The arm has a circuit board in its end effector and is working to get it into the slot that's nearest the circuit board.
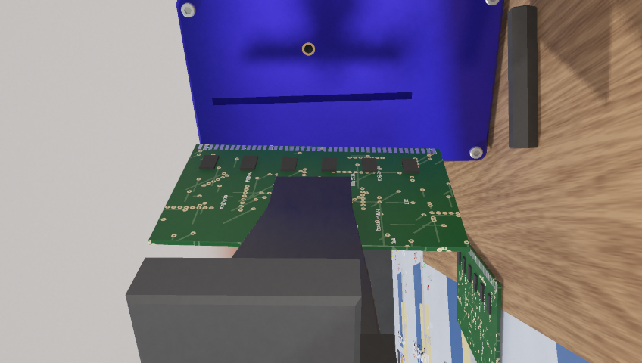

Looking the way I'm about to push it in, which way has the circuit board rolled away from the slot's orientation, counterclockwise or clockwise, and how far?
Clockwise, 2.7°.
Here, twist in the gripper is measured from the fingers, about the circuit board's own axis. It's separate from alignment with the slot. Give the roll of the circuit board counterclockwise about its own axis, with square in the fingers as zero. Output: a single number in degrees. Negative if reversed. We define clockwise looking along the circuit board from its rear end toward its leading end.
-0.9
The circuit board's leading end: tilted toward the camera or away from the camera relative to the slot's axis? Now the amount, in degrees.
2.2° toward
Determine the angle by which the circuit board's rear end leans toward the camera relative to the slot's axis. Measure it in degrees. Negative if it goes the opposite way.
-2.2
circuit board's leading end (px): (316, 148)
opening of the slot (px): (311, 98)
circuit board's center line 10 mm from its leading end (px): (315, 161)
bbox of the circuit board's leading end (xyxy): [202, 144, 433, 152]
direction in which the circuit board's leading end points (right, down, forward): [0.04, -0.52, 0.85]
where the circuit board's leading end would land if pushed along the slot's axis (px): (321, 96)
